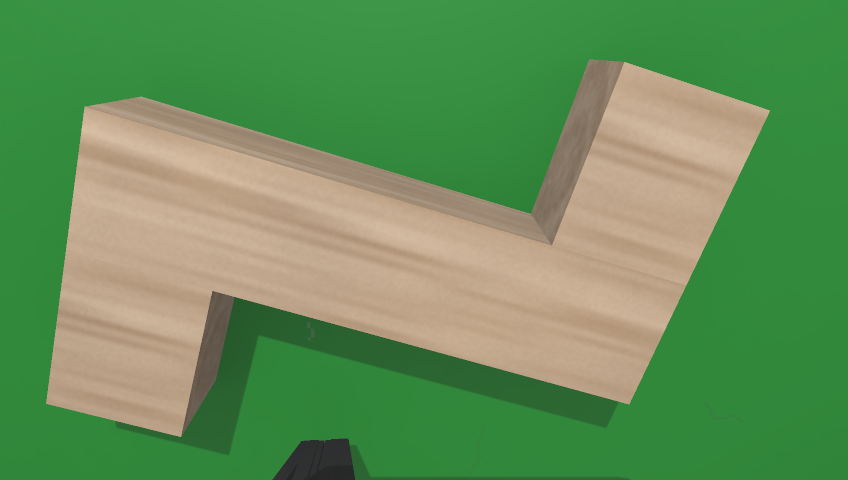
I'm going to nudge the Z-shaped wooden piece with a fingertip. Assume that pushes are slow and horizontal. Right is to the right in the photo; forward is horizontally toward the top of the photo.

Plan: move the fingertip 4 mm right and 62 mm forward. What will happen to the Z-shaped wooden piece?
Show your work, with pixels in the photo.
The push goes from [326, 450] to [332, 161].
In the photo, it goes mostly up.
The center of mass is at [383, 249]. Projected to the push's height, it's at [384, 244].
The push's line passes left of the center of mass.
Pushing up, left of the center of mass, turns it clockwise.
Answer: It slides, and turns clockwise by about 20° (seen from above).

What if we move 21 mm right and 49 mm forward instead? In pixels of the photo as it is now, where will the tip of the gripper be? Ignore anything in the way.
[427, 229]

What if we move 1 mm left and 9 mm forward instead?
[320, 414]
